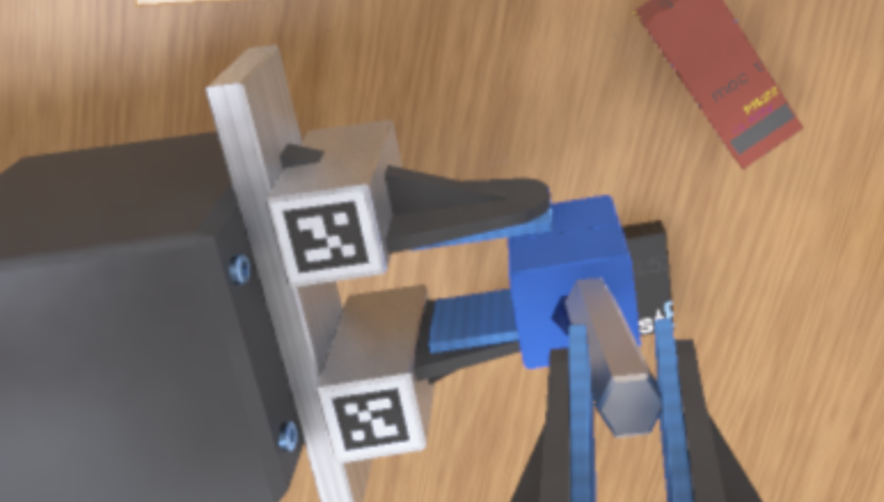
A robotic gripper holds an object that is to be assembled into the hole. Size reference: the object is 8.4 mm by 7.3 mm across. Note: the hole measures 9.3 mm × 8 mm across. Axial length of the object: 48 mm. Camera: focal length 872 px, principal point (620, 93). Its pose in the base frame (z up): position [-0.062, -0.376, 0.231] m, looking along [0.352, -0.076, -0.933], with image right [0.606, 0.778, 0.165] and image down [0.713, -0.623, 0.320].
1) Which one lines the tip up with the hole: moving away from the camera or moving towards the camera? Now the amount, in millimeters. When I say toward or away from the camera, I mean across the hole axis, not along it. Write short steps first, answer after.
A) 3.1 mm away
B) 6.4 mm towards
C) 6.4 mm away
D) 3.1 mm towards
Tip at (589, 299), hole at (576, 313)
Gap along the axis ≈ 1.1 mm
Pushed straight in, it lands at (588, 295)
Its miss has a component of 15.3 px towards the camera
Scale that way ≈ 5.0 px/mm
Offset = 15.3 / 5.0 = 3.1 mm
=> A
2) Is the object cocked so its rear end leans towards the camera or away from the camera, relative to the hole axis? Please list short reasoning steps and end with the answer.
Tip at (589, 299)
30 mm back along its center line: (612, 356)
If it were straight, that would be at (612, 416)
The difference has a component of 52.1 px towards the camera
At about 6.01 px/mm, that's 52.1 / 6.01 = 8.7 mm
Its rear end leans asin(8.7 / 30) = 17° that way, so its tip points away from the camera
=> towards
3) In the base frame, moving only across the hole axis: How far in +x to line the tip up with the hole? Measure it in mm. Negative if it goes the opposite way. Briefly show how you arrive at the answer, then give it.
Move right ≈ -2.6 mm, along [0.50, 0.87, 0.03]
Move away from the camera ≈ 3.1 mm, along [0.87, -0.50, 0.01]
x: -2.6 × 0.5 + 3.1 × 0.87 = 1.4 mm
=> 1.4
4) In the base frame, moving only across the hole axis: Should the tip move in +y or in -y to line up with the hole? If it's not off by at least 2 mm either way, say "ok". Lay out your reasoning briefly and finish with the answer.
Move right ≈ -2.6 mm, along [0.50, 0.87, 0.03]
Move away from the camera ≈ 3.1 mm, along [0.87, -0.50, 0.01]
y: -2.6 × 0.87 + 3.1 × -0.5 = -3.8 mm
=> -y
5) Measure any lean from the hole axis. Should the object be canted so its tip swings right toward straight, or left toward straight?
Right
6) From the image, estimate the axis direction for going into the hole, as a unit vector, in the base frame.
[0.02, 0.02, -1.00]
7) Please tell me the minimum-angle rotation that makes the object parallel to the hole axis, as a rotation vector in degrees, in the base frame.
[11, 13, 0]
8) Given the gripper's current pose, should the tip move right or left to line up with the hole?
left
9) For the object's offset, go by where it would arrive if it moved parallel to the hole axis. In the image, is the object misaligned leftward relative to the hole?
No
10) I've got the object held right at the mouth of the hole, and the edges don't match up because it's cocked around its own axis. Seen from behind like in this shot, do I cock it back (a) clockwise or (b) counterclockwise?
b
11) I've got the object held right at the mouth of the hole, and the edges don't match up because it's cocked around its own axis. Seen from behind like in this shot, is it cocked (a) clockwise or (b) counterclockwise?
a
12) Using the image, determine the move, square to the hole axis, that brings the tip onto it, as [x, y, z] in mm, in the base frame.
[1.4, -3.8, 0.0]
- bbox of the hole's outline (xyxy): [551, 292, 601, 335]
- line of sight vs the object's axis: 16°
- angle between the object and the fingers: 37°
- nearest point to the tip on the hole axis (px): (577, 317)
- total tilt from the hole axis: 17°
